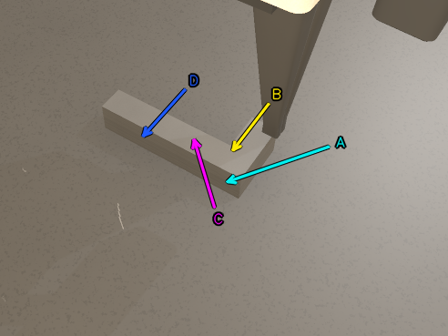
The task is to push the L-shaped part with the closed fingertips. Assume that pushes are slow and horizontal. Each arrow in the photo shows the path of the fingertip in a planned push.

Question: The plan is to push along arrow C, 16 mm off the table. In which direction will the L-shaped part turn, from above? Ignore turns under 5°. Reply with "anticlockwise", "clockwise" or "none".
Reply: anticlockwise
